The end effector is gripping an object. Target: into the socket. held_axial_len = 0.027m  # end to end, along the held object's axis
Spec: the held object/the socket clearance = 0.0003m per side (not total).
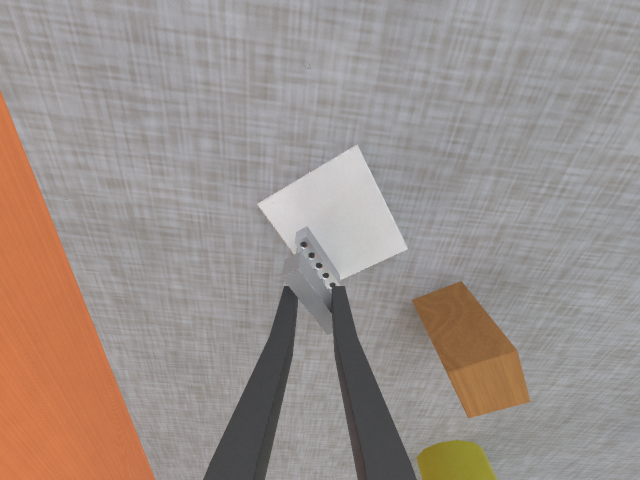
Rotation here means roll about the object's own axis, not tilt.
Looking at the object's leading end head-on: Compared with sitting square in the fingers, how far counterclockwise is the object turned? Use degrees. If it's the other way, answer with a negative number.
-30
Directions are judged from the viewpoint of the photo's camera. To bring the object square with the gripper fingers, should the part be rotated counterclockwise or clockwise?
clockwise
